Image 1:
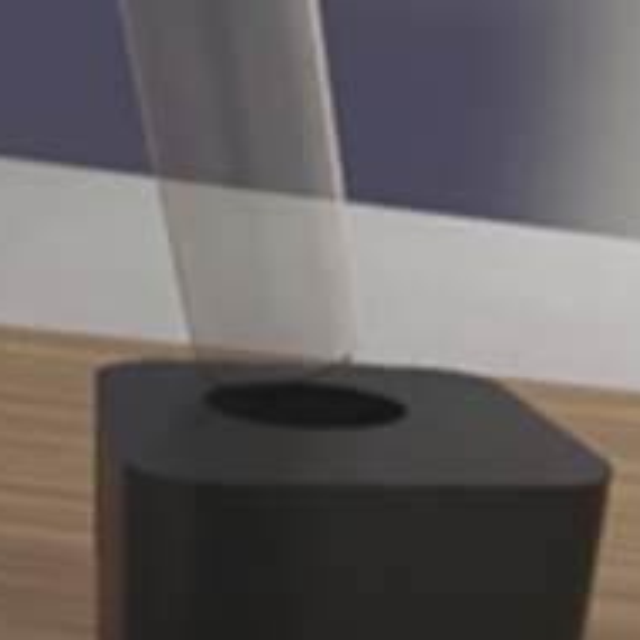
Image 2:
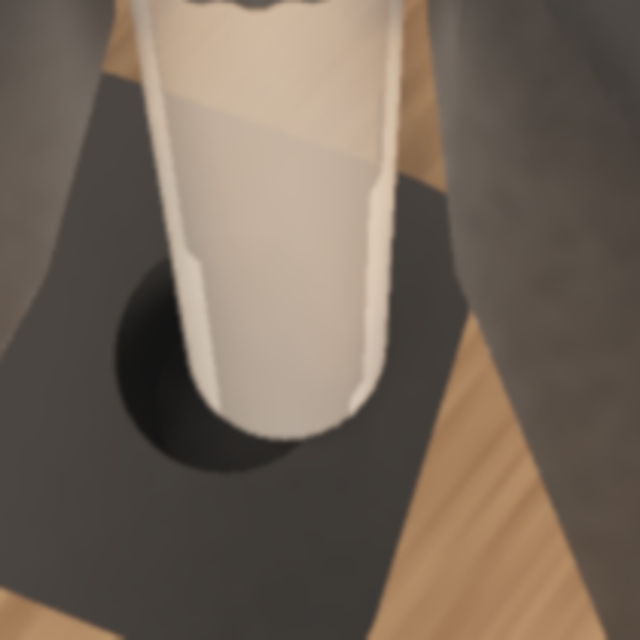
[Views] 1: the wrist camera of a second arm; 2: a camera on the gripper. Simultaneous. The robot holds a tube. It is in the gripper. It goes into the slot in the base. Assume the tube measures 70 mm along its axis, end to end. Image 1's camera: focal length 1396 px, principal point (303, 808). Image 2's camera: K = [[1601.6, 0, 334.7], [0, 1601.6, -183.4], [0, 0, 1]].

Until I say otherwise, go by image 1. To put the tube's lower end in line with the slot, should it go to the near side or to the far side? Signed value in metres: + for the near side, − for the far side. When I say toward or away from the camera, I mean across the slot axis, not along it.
0.0044

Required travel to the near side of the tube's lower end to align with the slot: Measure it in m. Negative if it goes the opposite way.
0.0044

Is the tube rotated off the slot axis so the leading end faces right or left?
Right

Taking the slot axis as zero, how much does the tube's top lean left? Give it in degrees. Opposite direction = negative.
13

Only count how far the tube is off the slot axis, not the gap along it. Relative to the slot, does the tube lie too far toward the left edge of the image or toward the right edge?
It lies too far toward the left edge.

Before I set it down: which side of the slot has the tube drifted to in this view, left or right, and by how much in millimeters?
Left, 2.7 millimeters

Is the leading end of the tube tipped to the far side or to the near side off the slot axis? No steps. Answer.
Far side

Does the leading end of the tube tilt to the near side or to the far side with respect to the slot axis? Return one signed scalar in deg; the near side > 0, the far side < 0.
-7

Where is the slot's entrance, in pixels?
(305, 403)

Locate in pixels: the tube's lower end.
(279, 361)

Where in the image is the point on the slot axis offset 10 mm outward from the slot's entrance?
(313, 294)

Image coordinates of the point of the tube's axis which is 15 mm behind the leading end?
(252, 199)

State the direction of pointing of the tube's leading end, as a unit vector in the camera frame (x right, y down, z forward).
[0.16, 0.80, 0.57]

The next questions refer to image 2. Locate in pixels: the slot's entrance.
(228, 350)

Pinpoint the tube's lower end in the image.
(287, 344)

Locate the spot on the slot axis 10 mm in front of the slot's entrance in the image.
(218, 331)

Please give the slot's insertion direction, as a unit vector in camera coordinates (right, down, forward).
[0.02, 0.45, 0.89]

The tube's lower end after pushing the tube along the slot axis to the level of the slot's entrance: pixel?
(288, 349)

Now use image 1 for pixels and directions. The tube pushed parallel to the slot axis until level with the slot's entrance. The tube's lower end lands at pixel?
(278, 391)
